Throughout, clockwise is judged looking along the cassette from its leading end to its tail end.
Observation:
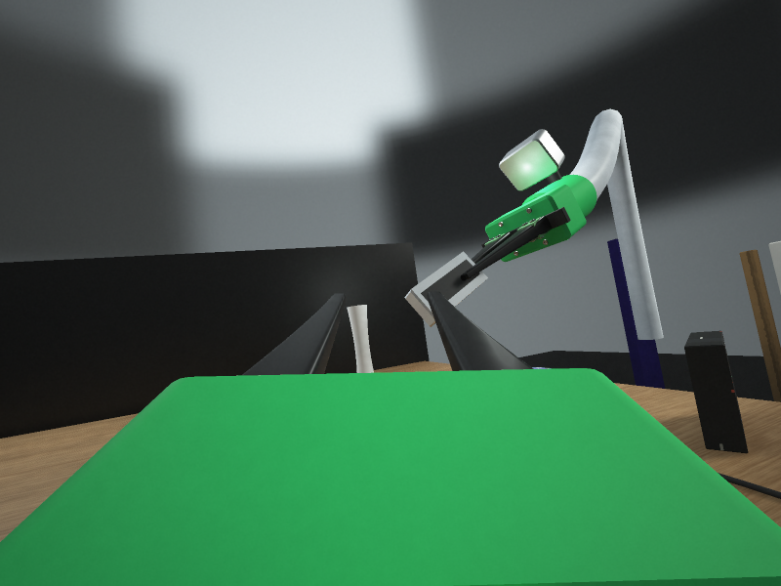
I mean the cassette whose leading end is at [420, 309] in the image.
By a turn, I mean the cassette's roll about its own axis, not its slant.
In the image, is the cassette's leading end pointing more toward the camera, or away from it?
Toward
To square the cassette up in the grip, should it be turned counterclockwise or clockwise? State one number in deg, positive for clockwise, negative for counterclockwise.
18
